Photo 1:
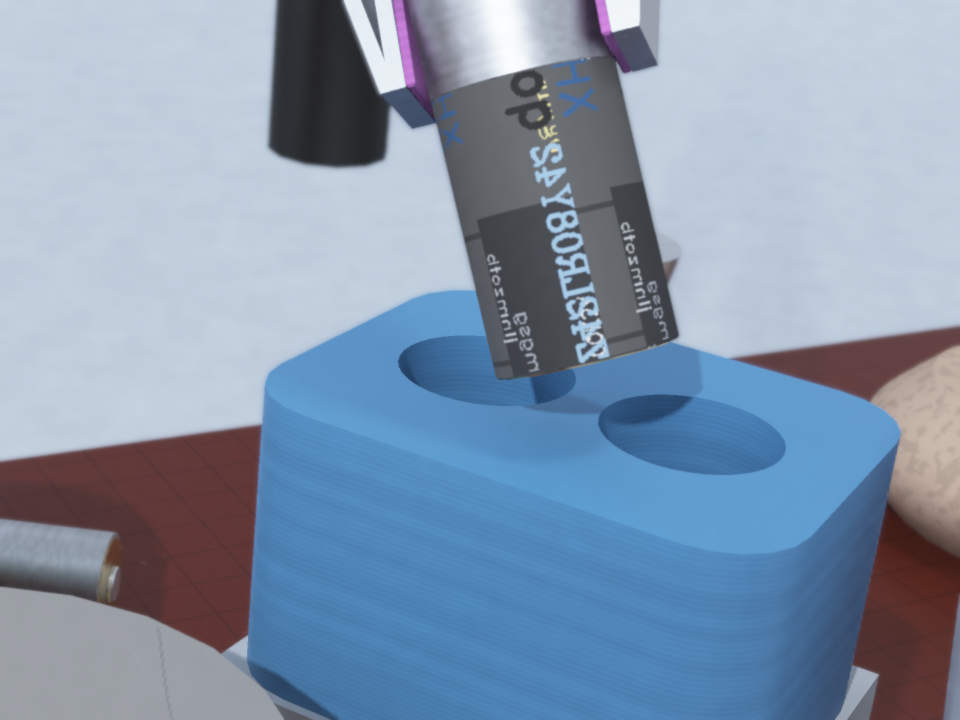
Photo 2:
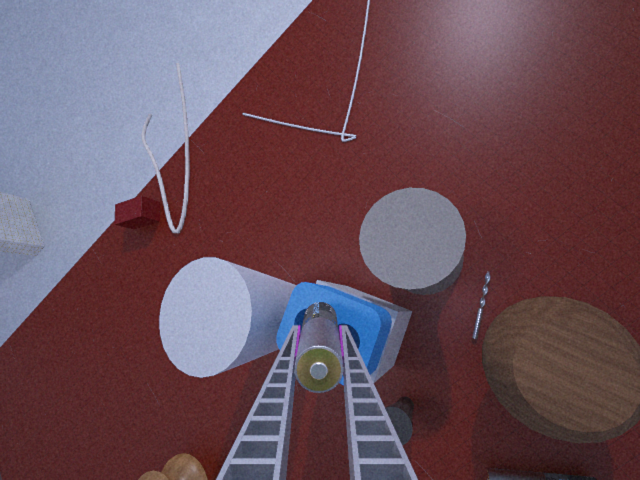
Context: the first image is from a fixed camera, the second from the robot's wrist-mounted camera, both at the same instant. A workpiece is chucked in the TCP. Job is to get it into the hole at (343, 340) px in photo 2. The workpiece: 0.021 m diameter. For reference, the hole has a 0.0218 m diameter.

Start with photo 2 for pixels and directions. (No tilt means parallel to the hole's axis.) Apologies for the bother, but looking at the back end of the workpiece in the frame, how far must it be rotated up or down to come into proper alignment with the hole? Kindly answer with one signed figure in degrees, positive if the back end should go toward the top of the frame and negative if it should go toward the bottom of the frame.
+20°
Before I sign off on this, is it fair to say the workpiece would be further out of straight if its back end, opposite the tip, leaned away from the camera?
No
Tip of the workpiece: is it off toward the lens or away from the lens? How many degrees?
Away from the lens, 19°
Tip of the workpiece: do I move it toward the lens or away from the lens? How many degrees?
Toward the lens, 19°
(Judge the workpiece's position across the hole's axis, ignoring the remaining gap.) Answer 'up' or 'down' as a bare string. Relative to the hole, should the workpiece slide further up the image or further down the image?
down
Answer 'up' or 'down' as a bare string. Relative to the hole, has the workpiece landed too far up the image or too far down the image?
up
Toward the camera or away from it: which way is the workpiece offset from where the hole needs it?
Away
